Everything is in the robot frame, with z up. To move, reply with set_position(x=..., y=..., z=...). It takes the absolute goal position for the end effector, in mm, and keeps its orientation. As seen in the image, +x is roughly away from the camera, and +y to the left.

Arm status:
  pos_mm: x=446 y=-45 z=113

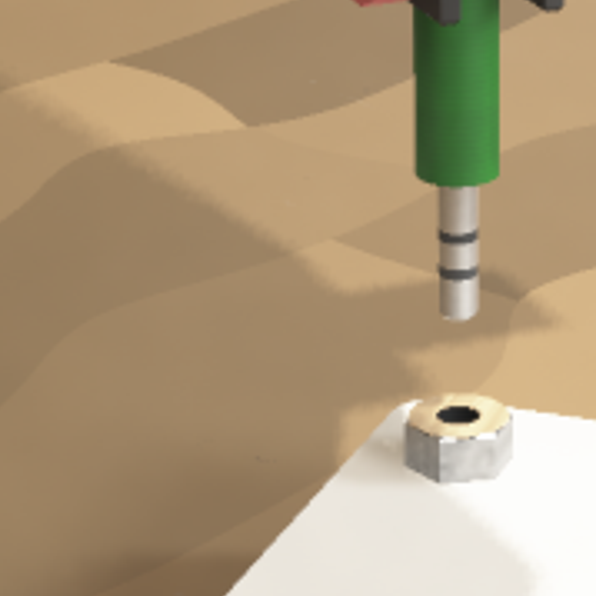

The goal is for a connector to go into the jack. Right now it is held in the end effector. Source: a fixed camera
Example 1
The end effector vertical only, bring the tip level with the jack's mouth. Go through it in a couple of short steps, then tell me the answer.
Now at x=446 y=-45 z=113
Move by x=0 y=0 z=-10
x: 446 + 0 = 446
y: -45 + 0 = -45
z: 113 - 10 = 103
So: set_position(x=446, y=-45, z=103)
